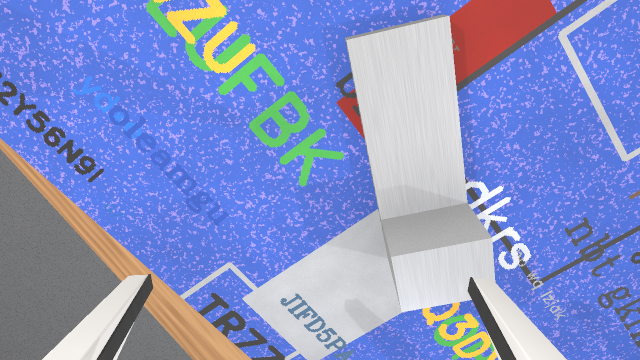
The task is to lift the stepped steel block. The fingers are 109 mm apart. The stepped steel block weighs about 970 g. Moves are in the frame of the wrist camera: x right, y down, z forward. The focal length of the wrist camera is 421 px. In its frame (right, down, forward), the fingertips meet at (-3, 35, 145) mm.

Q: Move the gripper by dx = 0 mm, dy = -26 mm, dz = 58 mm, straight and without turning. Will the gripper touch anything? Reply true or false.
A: false

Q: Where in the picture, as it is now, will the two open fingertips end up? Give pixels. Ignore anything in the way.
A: (200, 198) and (426, 201)

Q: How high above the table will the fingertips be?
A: 30 mm

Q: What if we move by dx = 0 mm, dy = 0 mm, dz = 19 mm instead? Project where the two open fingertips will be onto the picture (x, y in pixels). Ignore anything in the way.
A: (171, 269) and (451, 272)

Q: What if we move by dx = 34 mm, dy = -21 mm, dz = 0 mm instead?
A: (250, 220) and (566, 223)
